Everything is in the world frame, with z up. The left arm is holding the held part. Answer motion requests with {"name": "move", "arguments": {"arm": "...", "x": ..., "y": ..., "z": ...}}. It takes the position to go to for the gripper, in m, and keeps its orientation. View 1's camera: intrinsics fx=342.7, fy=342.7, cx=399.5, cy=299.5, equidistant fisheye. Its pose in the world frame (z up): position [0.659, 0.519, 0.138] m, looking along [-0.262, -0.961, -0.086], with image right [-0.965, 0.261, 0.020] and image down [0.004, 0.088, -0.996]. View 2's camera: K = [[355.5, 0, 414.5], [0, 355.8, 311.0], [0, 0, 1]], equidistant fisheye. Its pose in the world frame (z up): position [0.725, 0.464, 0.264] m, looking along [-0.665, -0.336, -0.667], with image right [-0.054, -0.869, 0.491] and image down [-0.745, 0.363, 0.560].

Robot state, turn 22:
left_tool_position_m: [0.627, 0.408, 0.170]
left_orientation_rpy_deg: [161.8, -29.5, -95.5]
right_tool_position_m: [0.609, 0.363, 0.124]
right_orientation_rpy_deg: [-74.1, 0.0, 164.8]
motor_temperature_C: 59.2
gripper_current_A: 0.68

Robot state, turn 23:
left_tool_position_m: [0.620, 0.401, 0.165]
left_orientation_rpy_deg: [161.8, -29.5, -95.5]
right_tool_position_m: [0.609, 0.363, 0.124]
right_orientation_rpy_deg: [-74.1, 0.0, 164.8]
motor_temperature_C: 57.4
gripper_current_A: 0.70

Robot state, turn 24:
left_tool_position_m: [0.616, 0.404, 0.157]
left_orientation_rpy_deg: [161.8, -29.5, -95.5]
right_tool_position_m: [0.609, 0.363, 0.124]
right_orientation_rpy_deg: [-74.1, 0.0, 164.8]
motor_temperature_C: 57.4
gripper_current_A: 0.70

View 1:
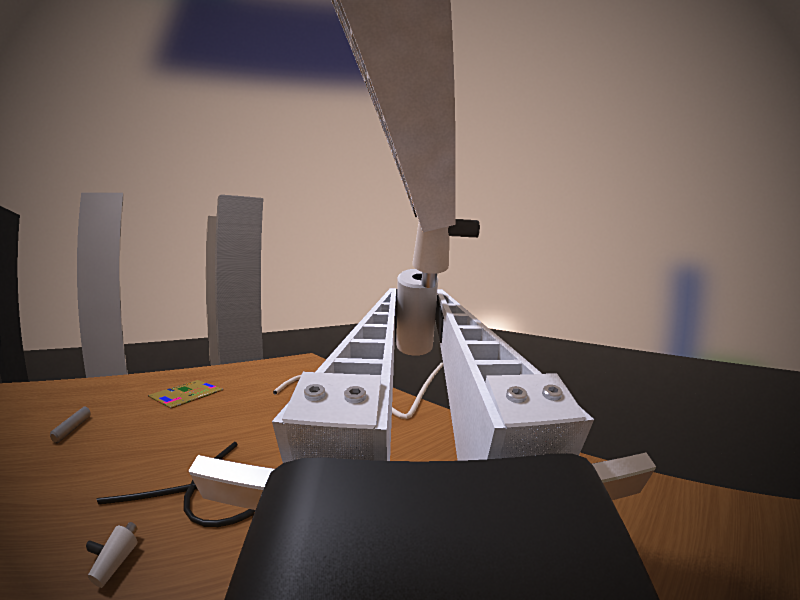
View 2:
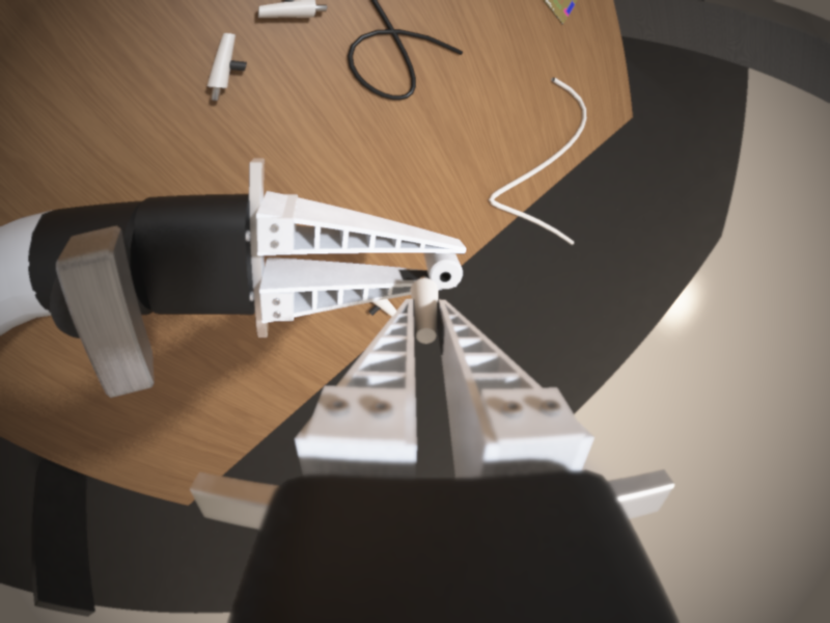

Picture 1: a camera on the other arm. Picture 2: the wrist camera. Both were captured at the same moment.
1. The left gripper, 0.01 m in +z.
{"name": "move", "arguments": {"arm": "left", "x": 0.616, "y": 0.404, "z": 0.167}}
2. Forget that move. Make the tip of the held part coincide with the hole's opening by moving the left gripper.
{"name": "move", "arguments": {"arm": "left", "x": 0.616, "y": 0.392, "z": 0.160}}
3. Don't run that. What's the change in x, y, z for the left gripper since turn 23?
[-0.004, 0.003, -0.008]
